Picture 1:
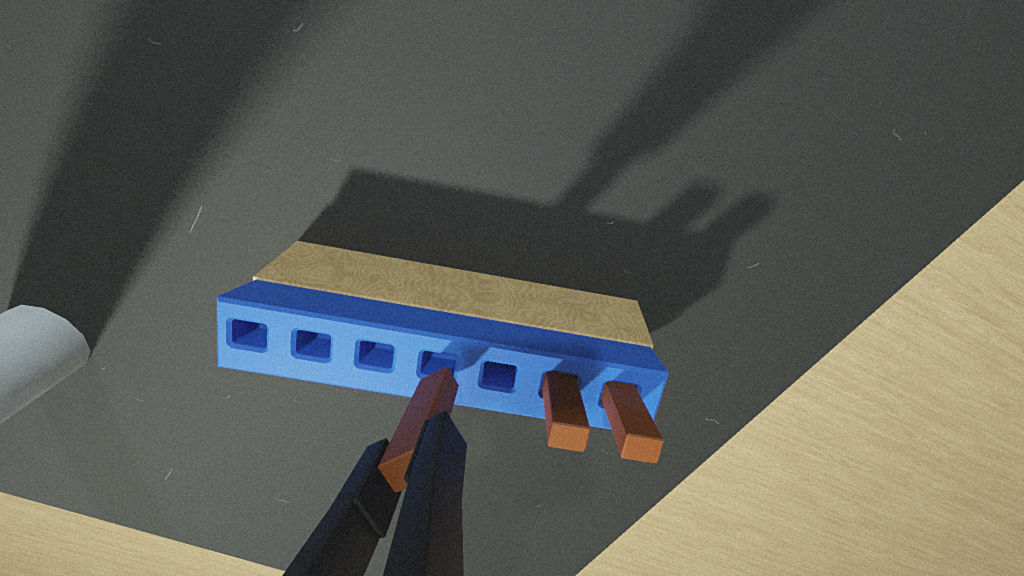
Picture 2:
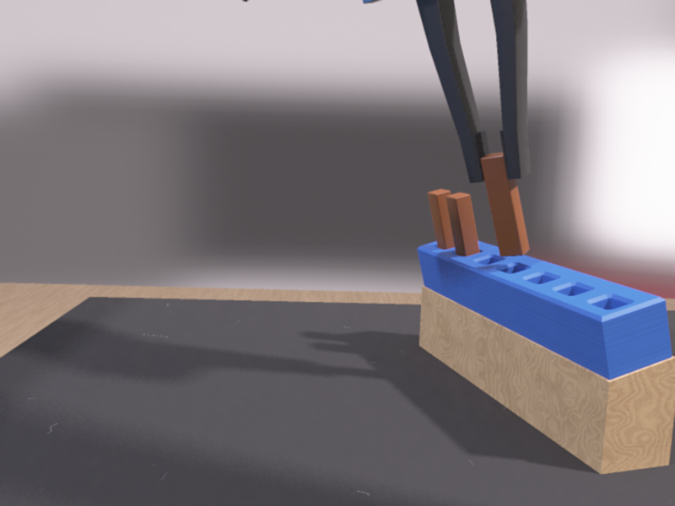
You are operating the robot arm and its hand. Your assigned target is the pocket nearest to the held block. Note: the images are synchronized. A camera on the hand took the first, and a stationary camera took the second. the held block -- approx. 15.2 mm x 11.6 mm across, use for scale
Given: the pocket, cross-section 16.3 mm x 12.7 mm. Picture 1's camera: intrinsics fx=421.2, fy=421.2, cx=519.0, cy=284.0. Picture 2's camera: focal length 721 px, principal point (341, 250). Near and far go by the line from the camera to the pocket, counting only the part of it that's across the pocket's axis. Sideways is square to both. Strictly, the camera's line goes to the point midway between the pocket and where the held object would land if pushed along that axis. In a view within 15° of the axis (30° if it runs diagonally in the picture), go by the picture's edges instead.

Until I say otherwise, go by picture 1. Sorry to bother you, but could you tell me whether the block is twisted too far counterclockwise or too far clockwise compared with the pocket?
Counterclockwise
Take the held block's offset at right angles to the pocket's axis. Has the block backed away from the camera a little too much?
Yes
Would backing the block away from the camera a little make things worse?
Yes
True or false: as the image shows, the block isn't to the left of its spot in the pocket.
True
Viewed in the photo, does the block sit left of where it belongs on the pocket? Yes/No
No
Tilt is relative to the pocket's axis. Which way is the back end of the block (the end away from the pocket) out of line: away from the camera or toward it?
Toward it
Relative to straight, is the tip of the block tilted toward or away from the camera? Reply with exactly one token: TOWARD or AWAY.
AWAY
